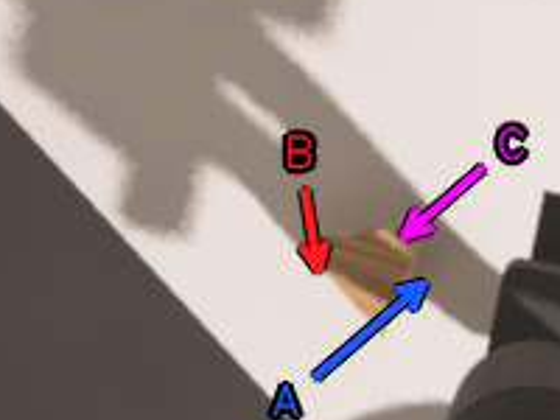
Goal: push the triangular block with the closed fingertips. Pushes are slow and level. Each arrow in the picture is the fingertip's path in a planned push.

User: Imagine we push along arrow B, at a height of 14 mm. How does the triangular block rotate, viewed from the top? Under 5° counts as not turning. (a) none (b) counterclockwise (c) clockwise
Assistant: b
